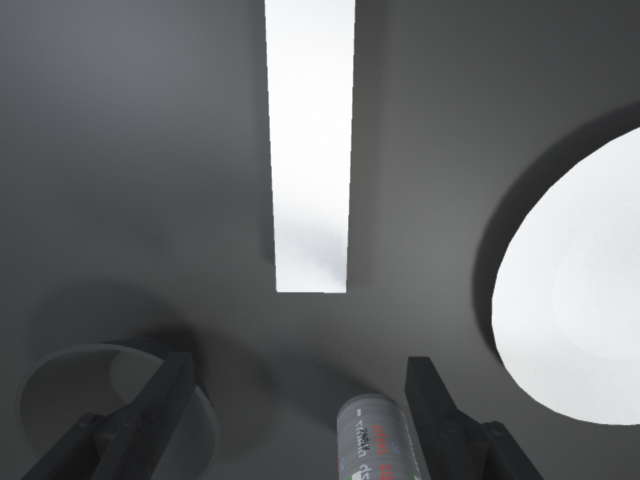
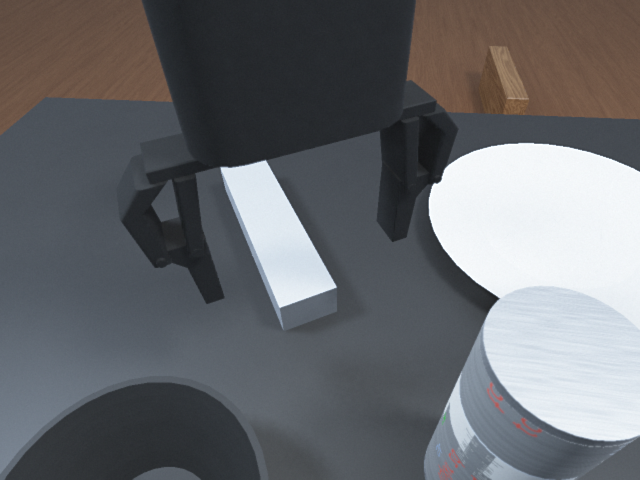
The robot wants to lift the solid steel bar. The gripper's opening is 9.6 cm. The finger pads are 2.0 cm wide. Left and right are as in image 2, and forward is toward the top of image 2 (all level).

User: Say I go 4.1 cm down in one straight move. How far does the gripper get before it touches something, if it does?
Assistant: All the way
